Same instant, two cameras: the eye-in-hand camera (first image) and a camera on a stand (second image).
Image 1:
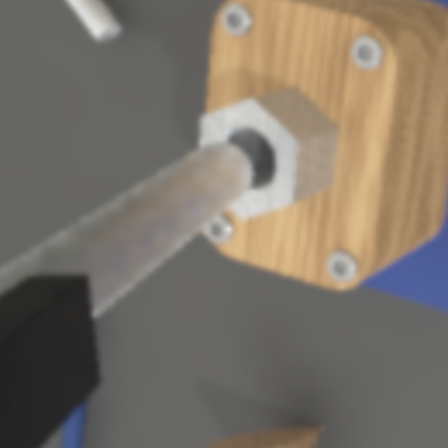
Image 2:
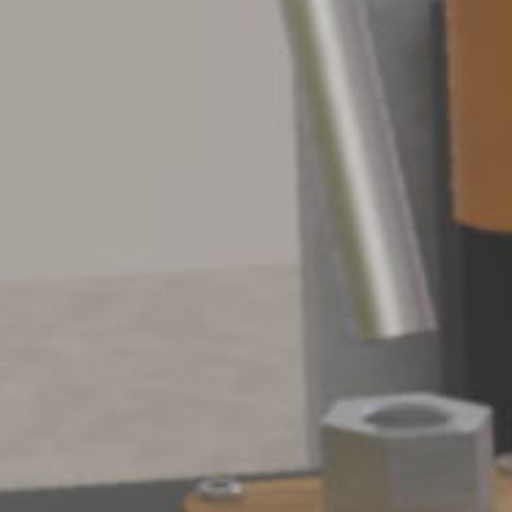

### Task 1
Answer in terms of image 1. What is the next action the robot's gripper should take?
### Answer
Tilt the held tube's back end 6° toward the top of the picture and 19° away from the viewer, pivoting on its tip. Shift the held tube 0.5 mm toward the top of the picture and 1.7 mm away from the viewer. Then push it straight in.
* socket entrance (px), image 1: (247,159)
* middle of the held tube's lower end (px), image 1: (220,172)
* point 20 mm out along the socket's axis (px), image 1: (169,187)
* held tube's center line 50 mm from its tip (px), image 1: (93,262)
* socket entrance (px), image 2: (405,415)
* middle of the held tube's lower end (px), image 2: (394,337)
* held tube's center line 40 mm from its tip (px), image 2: (326,31)
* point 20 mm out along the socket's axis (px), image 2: (400,259)
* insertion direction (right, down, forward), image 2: [0.06, 0.99, 0.11]
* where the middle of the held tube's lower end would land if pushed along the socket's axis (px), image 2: (397,412)
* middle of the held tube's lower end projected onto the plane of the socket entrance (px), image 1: (256,159)
